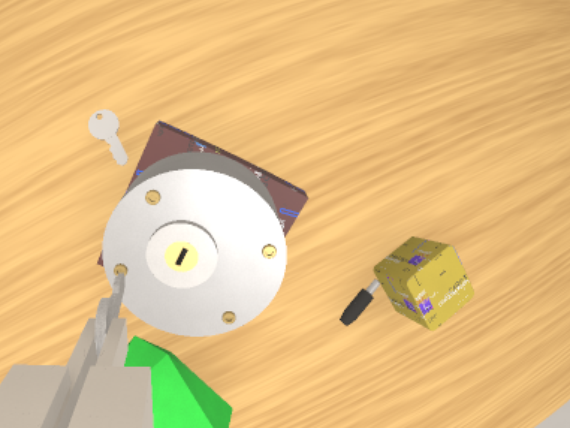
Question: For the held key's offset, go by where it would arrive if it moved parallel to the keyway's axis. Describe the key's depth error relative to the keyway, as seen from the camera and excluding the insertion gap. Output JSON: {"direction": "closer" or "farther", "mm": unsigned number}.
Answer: {"direction": "farther", "mm": 7.1}
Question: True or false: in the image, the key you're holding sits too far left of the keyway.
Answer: True
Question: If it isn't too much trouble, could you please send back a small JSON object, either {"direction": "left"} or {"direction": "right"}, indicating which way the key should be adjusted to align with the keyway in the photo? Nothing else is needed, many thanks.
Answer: {"direction": "right"}
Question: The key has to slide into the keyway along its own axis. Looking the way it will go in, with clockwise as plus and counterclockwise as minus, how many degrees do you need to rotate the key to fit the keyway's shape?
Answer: +25°
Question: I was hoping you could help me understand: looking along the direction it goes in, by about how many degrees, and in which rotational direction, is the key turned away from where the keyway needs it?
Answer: 25° counterclockwise
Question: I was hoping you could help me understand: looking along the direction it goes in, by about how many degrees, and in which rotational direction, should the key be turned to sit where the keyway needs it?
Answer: 25° clockwise
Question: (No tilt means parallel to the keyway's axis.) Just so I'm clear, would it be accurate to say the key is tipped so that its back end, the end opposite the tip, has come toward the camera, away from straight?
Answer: Yes
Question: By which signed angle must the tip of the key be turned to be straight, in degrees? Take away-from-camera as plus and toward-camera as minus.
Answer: -3°
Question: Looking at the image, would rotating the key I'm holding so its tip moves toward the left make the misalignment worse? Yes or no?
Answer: Yes
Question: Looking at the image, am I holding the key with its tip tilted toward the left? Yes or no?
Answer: Yes
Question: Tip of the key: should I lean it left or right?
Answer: Right.
